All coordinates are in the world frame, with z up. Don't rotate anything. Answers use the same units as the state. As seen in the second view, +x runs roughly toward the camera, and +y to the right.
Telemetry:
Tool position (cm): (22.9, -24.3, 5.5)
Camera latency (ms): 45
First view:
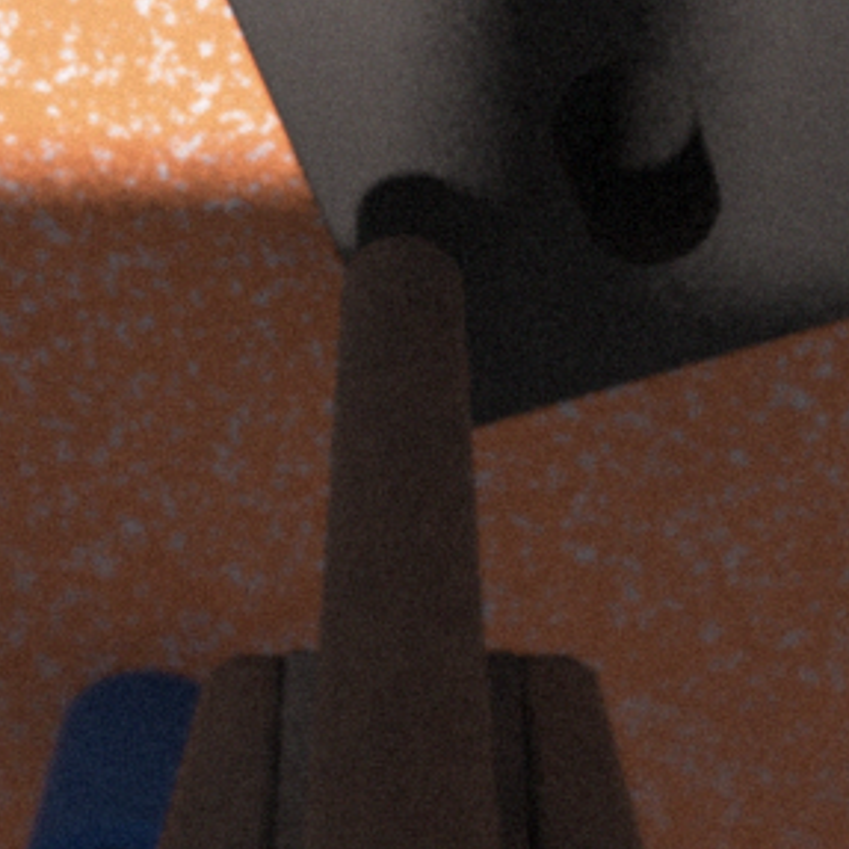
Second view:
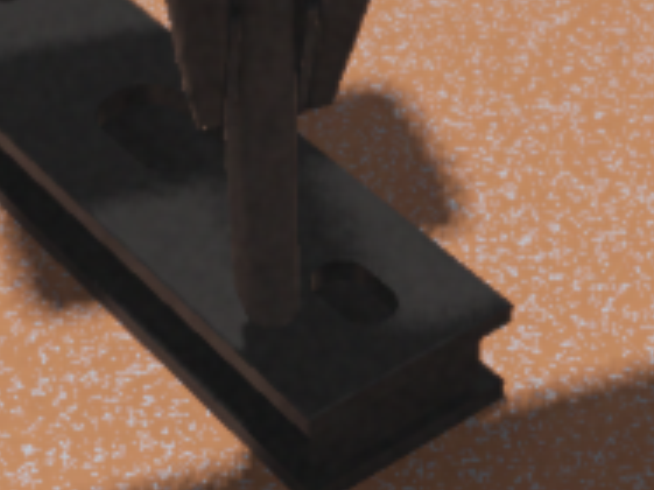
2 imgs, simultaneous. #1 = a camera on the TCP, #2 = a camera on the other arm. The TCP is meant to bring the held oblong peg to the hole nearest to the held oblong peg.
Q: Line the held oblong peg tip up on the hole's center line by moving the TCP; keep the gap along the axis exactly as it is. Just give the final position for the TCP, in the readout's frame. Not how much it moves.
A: (21.7, -23.3, 5.5)

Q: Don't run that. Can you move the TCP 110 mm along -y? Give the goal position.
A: (22.9, -35.3, 5.5)
